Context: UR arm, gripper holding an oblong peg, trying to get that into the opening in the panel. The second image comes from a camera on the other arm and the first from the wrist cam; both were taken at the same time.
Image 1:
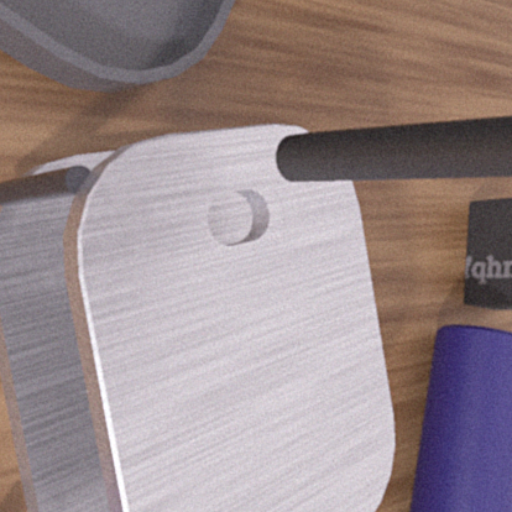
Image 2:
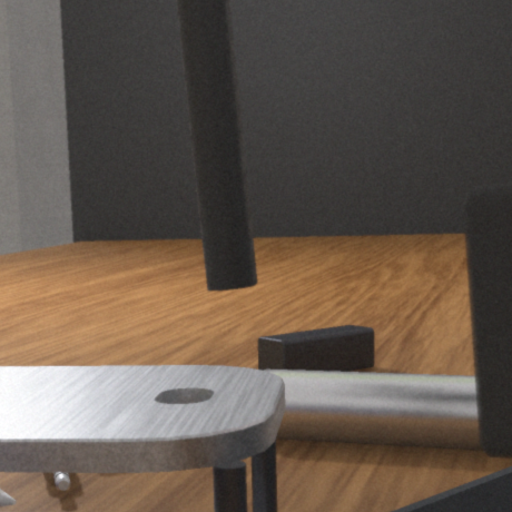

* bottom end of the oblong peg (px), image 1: (303, 156)
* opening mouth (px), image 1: (239, 217)
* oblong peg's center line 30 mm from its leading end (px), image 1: (449, 149)
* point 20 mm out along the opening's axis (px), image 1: (315, 209)
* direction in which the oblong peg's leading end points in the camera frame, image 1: [-0.76, 0.00, 0.65]
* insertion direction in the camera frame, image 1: [-0.75, 0.07, 0.66]
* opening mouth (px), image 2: (184, 395)
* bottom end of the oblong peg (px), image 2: (232, 286)
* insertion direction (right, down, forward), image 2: [0.04, 0.98, 0.19]
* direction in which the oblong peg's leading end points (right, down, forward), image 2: [0.11, 0.98, 0.18]
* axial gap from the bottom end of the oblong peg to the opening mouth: 18.7 mm
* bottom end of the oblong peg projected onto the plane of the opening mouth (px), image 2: (235, 396)
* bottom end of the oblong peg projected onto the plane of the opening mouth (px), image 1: (233, 168)
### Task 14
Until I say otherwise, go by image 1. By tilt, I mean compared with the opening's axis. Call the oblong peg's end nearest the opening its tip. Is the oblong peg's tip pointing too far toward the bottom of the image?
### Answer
No
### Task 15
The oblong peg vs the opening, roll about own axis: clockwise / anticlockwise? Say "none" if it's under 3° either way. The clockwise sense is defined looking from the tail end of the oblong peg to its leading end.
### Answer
none
